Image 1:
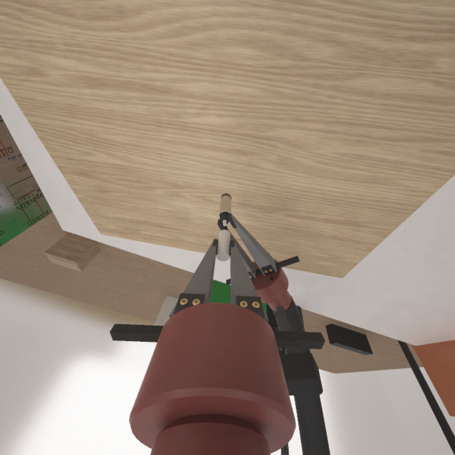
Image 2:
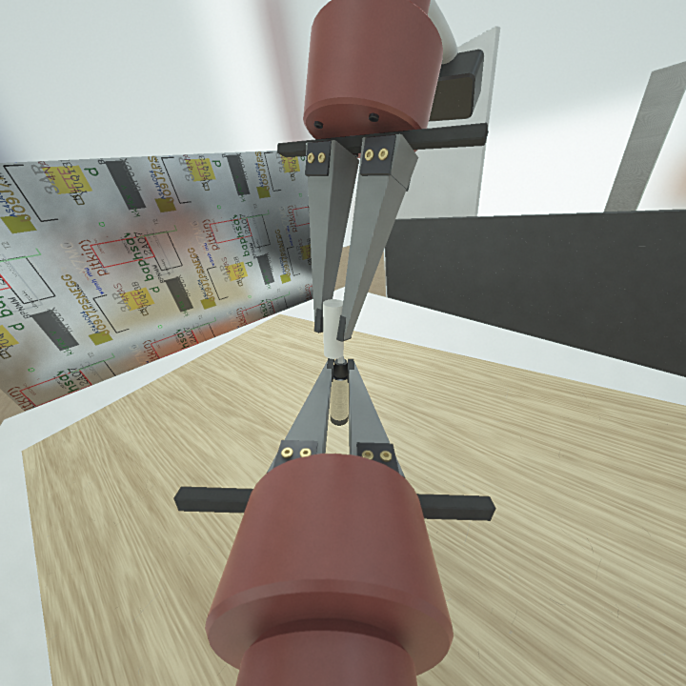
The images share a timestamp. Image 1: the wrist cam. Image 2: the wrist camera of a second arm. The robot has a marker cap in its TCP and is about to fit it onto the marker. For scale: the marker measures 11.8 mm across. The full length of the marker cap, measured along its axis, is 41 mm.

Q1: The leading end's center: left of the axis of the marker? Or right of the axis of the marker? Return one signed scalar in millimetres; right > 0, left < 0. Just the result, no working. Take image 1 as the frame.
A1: 0.6
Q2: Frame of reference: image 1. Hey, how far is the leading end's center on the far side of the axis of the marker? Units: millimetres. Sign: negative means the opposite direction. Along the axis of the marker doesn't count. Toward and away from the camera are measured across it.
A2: 10.9
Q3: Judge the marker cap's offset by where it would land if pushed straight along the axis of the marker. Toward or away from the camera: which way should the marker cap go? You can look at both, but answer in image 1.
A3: Toward the camera
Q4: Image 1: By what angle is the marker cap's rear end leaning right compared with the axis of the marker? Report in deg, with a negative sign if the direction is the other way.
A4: -1
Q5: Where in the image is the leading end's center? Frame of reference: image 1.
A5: (224, 234)
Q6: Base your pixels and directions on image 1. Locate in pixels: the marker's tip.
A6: (224, 225)
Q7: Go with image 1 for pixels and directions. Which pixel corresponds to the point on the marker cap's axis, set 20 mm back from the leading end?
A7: (223, 244)
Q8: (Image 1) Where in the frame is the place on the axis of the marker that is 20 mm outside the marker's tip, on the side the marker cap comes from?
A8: (224, 235)
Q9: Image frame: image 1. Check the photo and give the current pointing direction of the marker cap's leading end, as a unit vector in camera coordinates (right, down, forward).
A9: [0.03, -0.61, 0.79]
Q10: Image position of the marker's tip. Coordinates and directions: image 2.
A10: (341, 353)
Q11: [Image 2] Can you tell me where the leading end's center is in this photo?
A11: (333, 353)
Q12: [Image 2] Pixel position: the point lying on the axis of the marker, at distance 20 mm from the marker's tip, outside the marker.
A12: (341, 331)
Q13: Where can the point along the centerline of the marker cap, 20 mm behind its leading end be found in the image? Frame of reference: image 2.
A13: (333, 330)
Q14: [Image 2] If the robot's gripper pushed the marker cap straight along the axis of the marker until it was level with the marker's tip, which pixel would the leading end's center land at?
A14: (333, 359)
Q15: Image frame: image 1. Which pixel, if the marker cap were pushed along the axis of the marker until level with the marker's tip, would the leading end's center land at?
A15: (224, 231)
